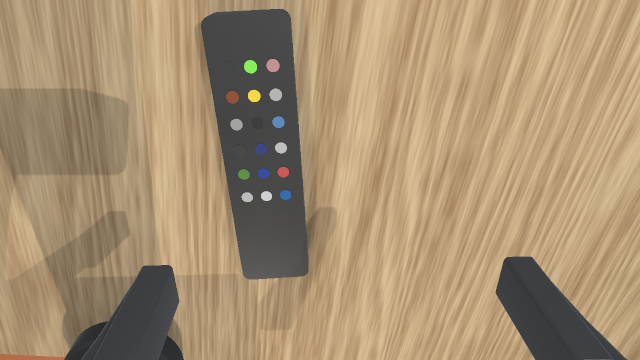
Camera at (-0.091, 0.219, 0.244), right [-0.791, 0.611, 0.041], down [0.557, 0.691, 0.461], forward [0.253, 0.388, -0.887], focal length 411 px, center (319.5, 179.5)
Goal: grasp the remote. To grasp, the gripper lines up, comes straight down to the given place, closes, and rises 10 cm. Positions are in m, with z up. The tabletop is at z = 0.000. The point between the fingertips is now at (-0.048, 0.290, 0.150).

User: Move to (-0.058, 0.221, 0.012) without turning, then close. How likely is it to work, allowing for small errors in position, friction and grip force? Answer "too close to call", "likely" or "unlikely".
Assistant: too close to call
